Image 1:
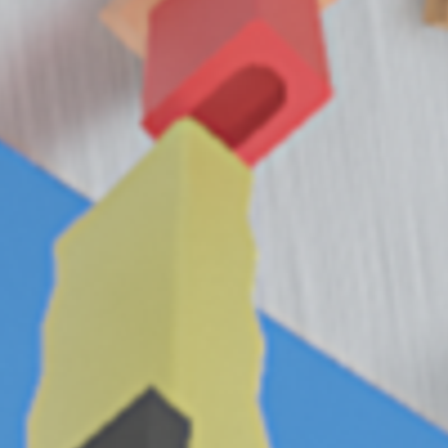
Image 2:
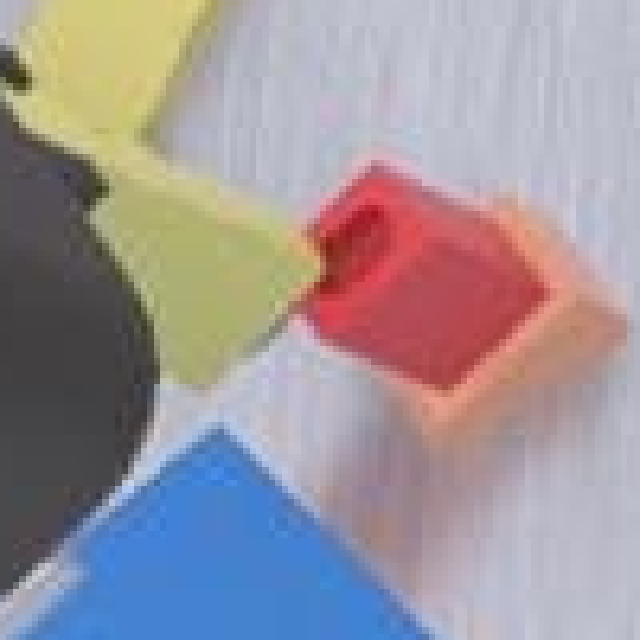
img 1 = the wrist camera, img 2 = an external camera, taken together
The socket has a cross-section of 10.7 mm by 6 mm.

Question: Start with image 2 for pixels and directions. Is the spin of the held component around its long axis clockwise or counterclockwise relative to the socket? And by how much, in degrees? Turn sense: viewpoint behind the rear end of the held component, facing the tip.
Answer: 3 degrees counterclockwise

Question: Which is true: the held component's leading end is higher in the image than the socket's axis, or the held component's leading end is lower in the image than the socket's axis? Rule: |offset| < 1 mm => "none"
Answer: Lower

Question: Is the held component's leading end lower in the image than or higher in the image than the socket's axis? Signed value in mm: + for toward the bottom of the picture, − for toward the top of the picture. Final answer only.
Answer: +8.8

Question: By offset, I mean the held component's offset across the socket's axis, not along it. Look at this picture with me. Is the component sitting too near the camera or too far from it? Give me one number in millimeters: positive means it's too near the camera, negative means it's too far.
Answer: -4.9 mm

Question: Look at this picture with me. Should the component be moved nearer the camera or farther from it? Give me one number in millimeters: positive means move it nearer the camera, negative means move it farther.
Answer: +4.9 mm

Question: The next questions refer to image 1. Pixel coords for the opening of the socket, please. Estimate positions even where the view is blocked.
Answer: [237, 109]

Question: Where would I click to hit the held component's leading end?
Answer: [155, 186]

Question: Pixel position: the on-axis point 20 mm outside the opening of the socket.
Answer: [240, 202]

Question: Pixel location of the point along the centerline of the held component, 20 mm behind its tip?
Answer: [150, 288]

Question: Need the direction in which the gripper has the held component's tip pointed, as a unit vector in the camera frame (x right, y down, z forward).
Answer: [-0.06, -0.29, 0.95]

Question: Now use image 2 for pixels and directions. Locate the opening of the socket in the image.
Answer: [350, 251]

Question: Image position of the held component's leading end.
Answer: [264, 312]

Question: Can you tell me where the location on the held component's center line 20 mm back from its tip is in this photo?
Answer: [173, 273]

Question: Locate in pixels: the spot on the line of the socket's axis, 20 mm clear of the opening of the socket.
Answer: [263, 211]

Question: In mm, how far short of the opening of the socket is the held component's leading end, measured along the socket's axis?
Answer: 2.6 mm

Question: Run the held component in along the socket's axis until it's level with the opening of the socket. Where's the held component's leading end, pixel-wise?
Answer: [275, 316]

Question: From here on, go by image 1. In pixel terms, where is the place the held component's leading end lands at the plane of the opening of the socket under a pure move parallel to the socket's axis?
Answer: [156, 174]

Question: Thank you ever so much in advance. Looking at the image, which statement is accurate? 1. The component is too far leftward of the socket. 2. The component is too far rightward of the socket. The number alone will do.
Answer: 1
